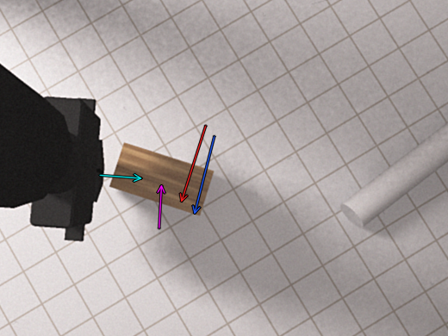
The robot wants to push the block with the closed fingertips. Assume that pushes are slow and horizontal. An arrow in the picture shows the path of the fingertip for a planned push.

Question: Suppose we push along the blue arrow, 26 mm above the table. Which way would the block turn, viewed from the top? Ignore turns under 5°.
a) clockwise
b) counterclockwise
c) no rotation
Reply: a
